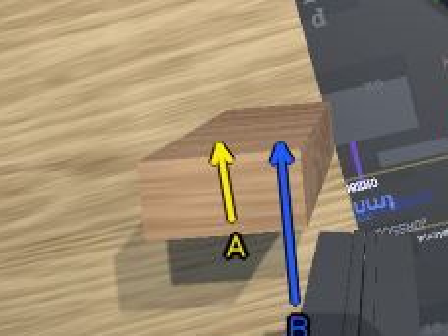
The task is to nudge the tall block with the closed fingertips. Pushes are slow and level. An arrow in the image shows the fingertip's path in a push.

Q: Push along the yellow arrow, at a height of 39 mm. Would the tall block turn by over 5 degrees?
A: Yes.
